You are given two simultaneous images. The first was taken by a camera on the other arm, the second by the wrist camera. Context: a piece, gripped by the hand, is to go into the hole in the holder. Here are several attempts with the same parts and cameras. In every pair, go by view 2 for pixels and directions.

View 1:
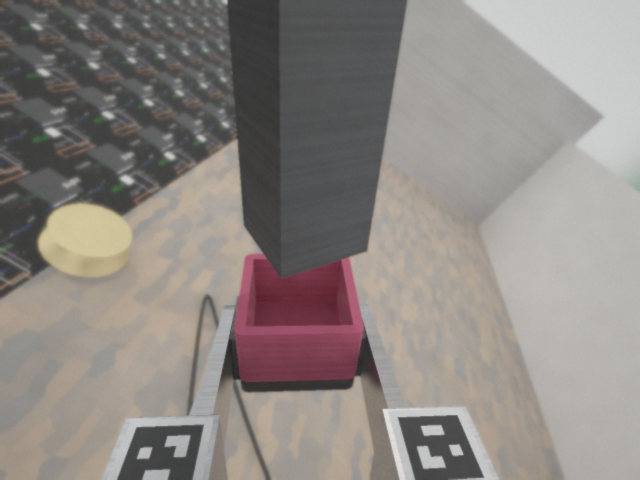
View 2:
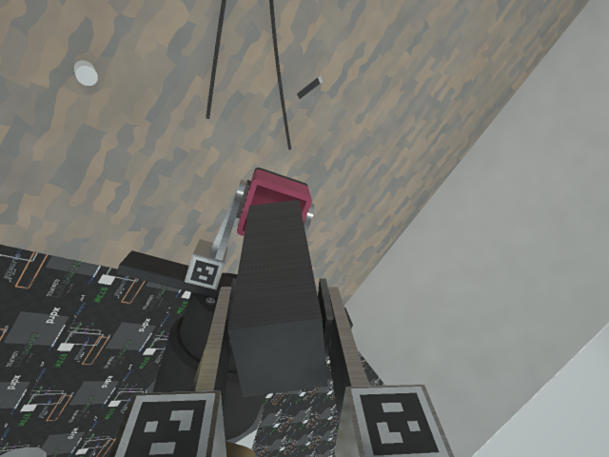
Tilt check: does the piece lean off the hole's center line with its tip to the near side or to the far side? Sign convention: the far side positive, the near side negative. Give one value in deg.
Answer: 0
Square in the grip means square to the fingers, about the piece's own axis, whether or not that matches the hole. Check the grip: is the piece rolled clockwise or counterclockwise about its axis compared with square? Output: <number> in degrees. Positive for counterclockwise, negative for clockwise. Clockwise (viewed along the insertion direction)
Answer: 8
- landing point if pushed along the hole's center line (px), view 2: x=276, y=213
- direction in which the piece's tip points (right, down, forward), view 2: [-0.08, -0.42, 0.90]
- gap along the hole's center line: 15.1 mm

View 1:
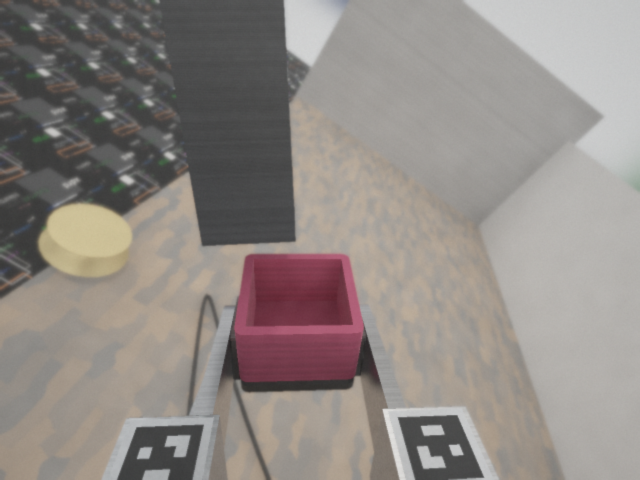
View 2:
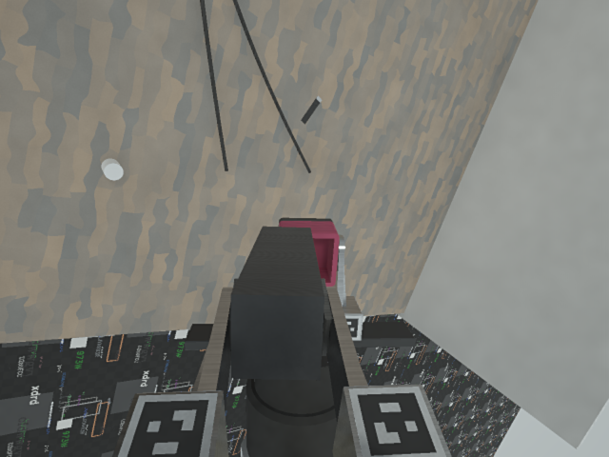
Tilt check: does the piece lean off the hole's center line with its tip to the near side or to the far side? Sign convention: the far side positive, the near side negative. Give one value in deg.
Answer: 10
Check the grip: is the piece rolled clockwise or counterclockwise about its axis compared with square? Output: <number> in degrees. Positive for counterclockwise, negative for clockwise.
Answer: 0
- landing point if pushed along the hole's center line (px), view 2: x=285, y=240
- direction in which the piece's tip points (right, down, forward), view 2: [-0.03, -0.21, 0.98]
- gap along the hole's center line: 12.2 mm
